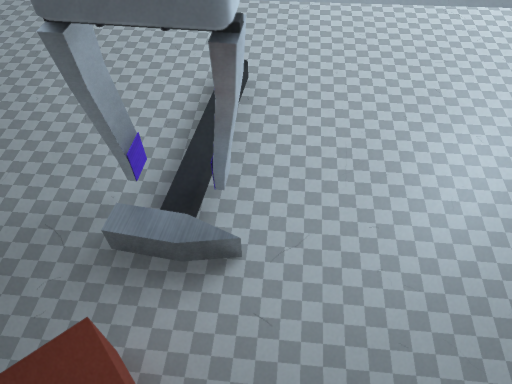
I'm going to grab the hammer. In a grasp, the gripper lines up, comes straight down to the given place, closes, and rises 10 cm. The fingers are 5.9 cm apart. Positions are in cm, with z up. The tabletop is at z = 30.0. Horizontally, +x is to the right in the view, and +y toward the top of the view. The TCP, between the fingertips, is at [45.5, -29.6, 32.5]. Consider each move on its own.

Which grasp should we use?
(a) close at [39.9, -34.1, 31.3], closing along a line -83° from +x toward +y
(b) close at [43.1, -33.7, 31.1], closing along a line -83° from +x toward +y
(b)

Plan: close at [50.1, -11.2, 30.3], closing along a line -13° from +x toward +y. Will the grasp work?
No

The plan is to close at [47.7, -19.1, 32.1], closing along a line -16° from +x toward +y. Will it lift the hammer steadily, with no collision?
No

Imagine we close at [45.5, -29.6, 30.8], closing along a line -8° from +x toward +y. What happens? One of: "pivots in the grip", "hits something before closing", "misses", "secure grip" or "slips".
secure grip

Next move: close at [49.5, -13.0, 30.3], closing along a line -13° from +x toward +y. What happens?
It swings in the fingers, since they grip too far from its center of mass.

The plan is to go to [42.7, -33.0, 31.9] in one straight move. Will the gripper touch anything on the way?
Yes

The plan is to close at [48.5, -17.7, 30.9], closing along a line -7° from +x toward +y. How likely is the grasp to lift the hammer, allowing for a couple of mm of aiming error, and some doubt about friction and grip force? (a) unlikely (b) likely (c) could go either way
c

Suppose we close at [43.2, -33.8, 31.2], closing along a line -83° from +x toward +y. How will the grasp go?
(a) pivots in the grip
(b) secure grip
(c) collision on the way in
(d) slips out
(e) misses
b

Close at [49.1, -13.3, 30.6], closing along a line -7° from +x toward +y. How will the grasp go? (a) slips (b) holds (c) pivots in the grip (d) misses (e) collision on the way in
c
